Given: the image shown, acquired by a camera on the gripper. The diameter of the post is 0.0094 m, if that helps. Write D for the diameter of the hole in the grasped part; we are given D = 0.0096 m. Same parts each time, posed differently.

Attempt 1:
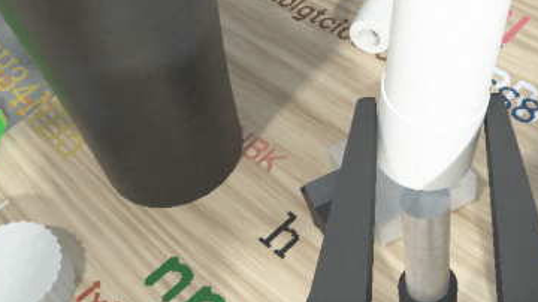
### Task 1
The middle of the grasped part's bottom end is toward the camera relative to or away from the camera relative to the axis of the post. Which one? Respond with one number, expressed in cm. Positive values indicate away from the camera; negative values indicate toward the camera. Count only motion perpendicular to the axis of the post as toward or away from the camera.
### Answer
0.2

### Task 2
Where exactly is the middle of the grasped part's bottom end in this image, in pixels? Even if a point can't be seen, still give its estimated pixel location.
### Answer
[423, 151]

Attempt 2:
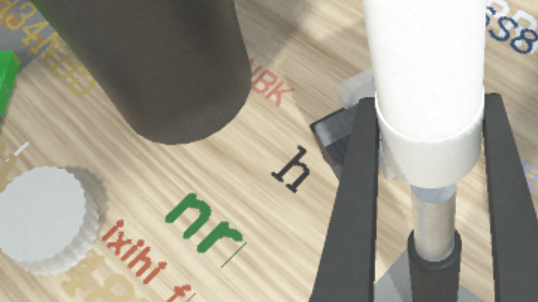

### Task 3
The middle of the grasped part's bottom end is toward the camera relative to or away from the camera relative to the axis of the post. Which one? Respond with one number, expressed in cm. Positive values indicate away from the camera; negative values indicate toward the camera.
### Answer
-0.3

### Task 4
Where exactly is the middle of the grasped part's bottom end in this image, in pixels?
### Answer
[431, 144]

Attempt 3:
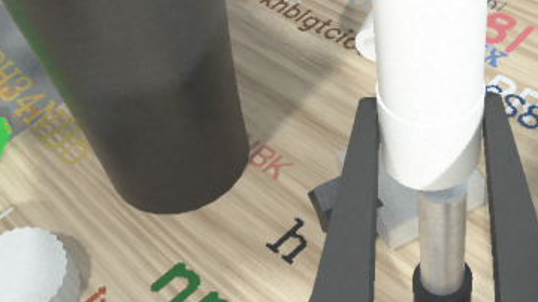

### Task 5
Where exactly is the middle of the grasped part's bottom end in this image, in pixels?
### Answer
[430, 152]

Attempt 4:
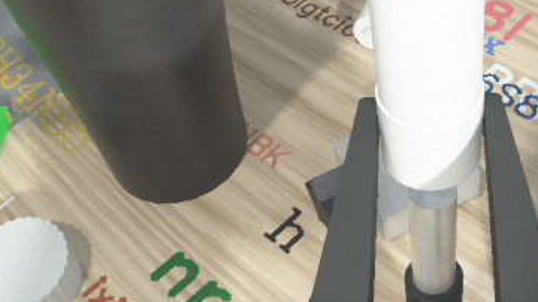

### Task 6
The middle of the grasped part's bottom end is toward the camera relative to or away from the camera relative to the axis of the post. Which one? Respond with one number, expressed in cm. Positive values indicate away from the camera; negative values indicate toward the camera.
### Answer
0.0

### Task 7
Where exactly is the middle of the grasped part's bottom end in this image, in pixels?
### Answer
[431, 151]

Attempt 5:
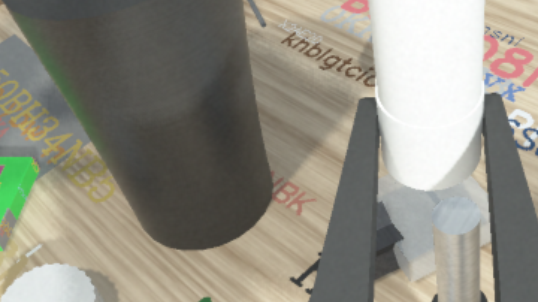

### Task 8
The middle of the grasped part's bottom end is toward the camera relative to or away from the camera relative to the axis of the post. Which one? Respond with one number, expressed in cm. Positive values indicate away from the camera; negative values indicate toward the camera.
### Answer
0.0

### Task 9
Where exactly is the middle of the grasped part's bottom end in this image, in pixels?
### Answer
[431, 151]
